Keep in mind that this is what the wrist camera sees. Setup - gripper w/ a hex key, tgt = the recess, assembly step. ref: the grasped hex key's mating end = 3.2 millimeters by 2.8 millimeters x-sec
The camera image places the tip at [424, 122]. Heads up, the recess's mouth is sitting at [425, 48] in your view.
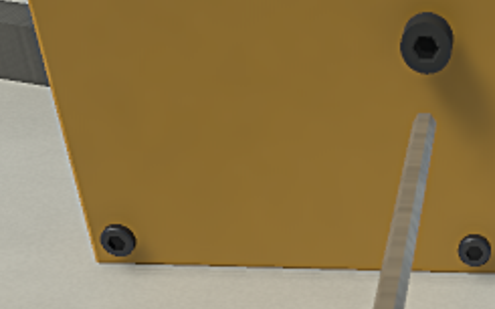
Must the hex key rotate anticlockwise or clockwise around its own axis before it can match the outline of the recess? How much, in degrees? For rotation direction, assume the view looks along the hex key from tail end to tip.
0°
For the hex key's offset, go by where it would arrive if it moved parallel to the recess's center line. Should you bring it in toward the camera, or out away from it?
In toward the camera
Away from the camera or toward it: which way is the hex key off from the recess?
away
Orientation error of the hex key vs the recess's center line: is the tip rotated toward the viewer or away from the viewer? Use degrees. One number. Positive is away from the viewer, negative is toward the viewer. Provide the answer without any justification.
0
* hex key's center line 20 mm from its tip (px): [412, 187]
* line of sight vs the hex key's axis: 23°
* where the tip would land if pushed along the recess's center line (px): [434, 74]
